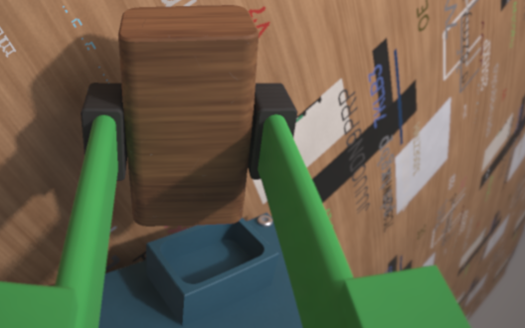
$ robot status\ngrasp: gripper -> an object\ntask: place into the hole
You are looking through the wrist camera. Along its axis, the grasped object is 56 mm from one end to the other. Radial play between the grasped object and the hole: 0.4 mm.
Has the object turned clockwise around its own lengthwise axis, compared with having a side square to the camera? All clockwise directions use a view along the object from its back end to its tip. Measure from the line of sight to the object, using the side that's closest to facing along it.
no
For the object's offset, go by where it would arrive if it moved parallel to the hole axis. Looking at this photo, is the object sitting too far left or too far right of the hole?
It's sitting too far left.
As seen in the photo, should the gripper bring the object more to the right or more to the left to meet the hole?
It should bring it more to the right.
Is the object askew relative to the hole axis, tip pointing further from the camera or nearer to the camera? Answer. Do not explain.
further
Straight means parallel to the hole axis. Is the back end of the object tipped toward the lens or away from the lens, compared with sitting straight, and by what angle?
Toward the lens, 3°
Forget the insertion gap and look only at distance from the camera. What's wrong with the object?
Too close to the camera.
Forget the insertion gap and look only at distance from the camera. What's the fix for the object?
Move it away from the camera.
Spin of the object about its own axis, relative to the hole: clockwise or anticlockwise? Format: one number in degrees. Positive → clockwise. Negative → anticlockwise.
27
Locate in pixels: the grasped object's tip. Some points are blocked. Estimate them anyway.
(186, 201)
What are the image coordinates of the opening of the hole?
(212, 249)
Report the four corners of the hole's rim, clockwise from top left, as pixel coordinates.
(155, 244), (233, 215), (269, 251), (187, 288)
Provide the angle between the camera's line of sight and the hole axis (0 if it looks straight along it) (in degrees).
44 degrees
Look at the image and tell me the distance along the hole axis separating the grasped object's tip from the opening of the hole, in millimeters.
25.9 mm
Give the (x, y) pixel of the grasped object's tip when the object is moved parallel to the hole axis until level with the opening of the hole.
(183, 260)
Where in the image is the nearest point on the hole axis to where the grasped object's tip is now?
(218, 190)
